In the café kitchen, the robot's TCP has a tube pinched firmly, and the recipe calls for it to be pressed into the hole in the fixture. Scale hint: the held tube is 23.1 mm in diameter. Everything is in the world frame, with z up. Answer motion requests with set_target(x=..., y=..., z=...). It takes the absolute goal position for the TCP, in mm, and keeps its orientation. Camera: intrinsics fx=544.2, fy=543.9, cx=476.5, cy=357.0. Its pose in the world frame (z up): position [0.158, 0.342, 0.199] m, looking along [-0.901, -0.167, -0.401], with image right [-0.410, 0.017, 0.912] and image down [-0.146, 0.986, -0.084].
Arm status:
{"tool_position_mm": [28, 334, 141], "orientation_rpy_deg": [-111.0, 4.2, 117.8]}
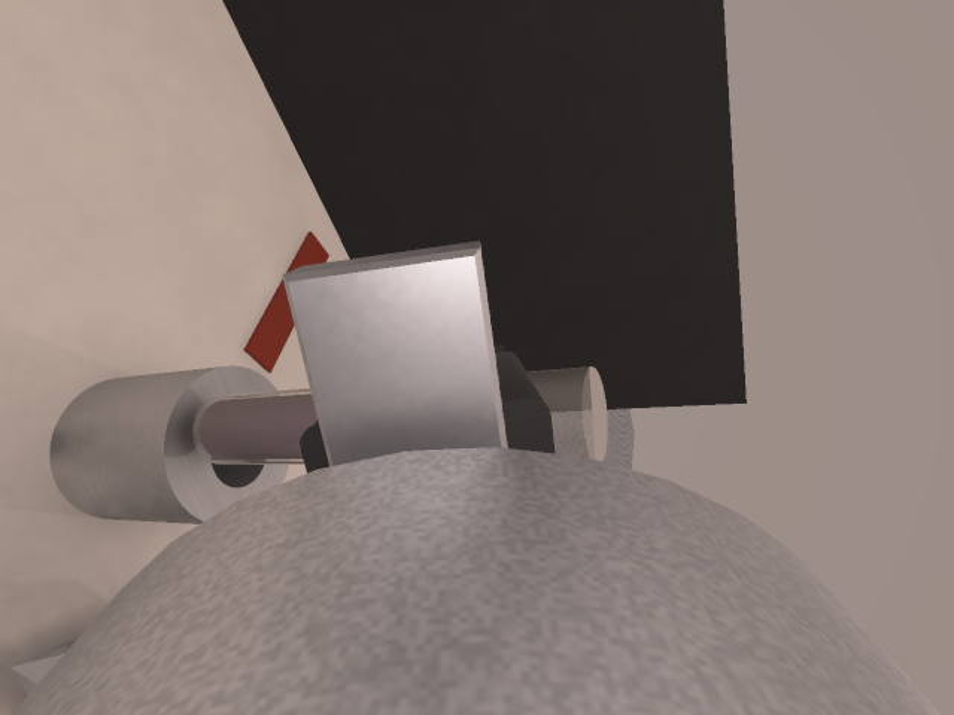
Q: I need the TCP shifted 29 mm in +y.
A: set_target(x=28, y=363, z=141)
